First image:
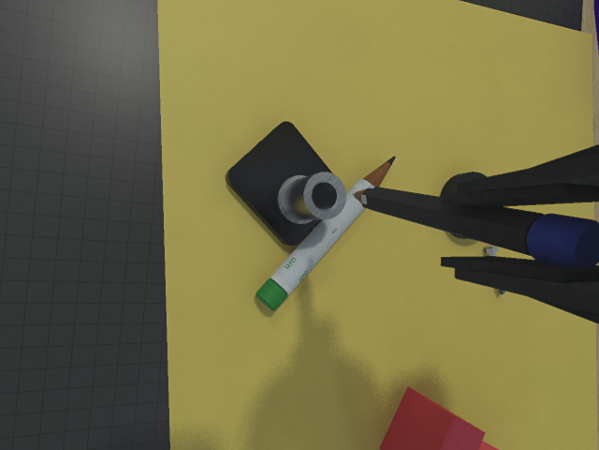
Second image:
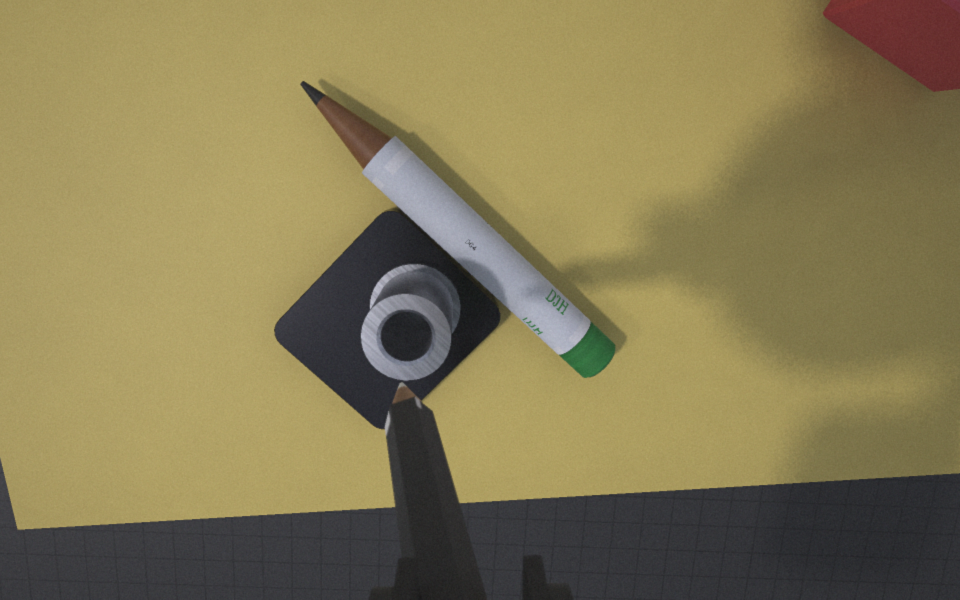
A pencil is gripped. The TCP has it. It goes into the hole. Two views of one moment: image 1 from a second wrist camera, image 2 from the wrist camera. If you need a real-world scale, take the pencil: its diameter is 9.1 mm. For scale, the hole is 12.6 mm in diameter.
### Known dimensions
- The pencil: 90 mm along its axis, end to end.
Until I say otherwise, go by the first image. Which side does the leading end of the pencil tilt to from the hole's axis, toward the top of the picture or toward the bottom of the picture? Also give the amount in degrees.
9.2° up
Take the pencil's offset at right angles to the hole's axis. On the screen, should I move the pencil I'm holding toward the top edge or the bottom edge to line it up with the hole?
top
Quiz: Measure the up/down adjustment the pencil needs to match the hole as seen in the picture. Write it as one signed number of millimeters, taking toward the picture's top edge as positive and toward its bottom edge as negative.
+1.1 mm
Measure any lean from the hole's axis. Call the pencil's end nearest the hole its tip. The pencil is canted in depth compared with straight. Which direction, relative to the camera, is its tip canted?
Away from the camera
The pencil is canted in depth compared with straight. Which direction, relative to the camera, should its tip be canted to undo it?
Toward the camera
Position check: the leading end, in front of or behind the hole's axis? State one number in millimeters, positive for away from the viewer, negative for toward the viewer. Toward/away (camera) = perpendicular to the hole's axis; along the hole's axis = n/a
-1.9
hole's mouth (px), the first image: (325, 195)
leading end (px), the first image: (353, 194)
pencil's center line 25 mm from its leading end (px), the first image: (386, 201)
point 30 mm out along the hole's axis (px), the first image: (360, 190)
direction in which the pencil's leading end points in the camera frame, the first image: [-0.30, -0.18, 0.94]
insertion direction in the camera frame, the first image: [-0.37, 0.00, 0.93]
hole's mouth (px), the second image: (406, 337)
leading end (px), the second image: (401, 384)
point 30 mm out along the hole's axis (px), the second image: (392, 380)
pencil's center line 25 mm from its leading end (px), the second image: (414, 446)
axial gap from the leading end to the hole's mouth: 27.5 mm
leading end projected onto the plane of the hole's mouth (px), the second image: (412, 344)
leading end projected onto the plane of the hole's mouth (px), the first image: (322, 198)
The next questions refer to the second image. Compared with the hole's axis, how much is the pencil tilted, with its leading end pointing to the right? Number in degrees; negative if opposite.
-10.9
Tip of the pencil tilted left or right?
Left
